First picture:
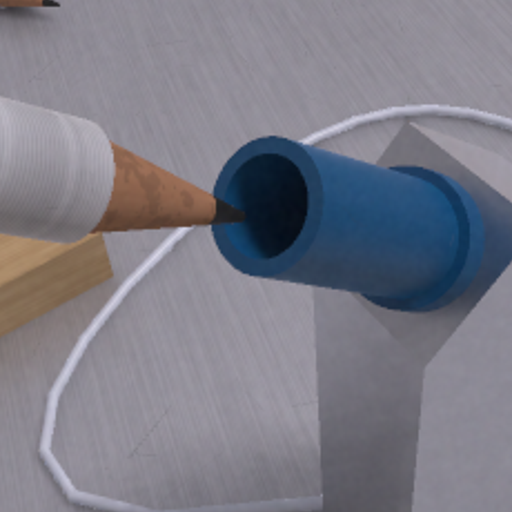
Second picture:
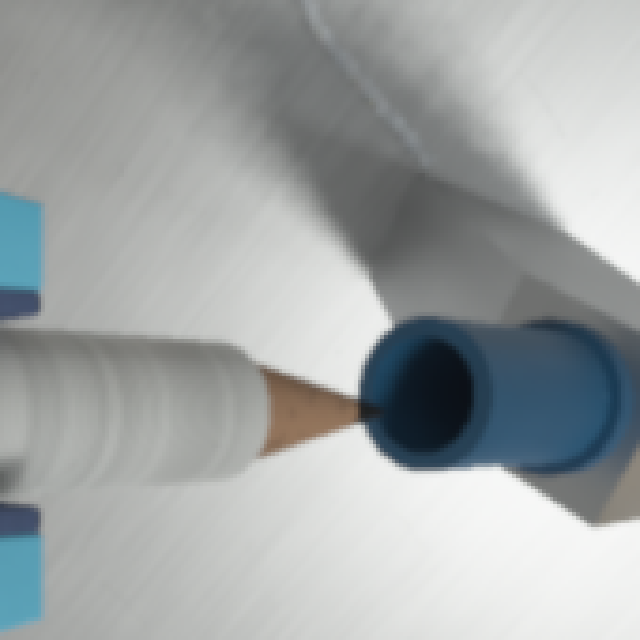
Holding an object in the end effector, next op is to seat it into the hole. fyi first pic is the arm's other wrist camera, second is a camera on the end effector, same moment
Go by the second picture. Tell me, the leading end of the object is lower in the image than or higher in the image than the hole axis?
lower

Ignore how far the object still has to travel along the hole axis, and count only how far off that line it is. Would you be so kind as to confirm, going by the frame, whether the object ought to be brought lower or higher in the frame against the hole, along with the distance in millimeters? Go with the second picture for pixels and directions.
Higher, 2.3 mm

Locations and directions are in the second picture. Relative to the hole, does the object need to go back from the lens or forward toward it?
Forward toward the lens, 2.4 mm.

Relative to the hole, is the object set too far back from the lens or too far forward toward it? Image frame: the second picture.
Too far back from the lens, 2.4 mm.
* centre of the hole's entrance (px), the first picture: [263, 205]
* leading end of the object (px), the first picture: [241, 217]
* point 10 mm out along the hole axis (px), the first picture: [220, 195]
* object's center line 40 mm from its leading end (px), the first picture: [27, 171]
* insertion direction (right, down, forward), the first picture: [0.77, 0.19, 0.61]
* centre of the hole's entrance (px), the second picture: [422, 394]
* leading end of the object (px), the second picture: [378, 411]
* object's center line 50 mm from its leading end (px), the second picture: [104, 411]
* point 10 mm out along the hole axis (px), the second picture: [381, 393]
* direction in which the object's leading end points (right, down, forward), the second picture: [0.66, 0.00, 0.75]
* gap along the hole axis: 7.2 mm
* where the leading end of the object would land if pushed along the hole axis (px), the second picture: [406, 411]
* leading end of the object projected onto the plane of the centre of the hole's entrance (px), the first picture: [272, 223]
